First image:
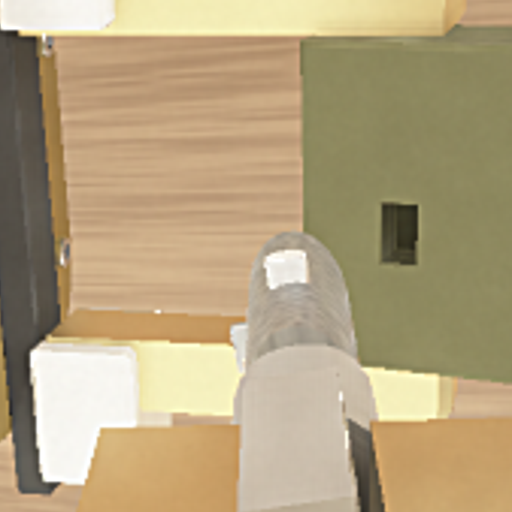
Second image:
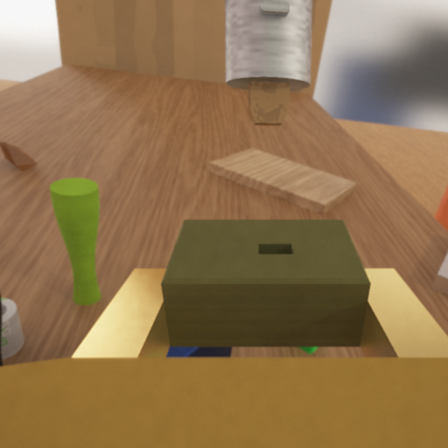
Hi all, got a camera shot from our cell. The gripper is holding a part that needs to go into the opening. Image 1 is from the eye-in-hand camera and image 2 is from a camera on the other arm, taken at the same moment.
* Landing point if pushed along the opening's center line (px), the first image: (376, 216)
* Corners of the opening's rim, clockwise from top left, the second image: (258, 243), (291, 243), (293, 253), (258, 253)
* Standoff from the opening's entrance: 28.9 mm
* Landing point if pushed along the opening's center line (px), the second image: (266, 254)
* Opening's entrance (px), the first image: (398, 234)
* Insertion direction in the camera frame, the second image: [0.00, 0.86, 0.51]
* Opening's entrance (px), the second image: (275, 248)
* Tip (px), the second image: (268, 124)

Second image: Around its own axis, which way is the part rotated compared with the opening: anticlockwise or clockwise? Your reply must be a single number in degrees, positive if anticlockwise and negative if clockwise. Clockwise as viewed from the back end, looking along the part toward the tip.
8
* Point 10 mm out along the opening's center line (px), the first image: (375, 256)

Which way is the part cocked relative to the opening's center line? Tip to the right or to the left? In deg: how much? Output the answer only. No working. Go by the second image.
Right, 1°
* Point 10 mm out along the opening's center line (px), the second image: (276, 209)

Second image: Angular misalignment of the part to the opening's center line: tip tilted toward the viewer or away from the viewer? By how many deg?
Toward, 21°

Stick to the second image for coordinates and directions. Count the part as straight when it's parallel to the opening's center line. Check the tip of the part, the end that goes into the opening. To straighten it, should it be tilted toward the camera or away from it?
Away from it
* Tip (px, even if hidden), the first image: (297, 282)

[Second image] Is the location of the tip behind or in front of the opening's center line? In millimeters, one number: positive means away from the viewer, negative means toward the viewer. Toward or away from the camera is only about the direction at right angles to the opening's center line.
-3.1
